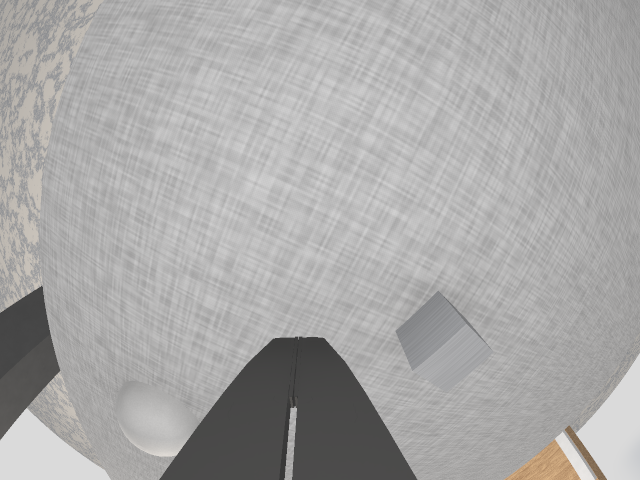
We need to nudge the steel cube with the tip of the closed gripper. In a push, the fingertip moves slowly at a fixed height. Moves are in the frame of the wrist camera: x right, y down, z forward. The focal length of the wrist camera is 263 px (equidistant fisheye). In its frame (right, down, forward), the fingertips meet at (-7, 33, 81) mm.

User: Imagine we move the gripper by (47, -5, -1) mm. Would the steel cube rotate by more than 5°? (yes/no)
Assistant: yes
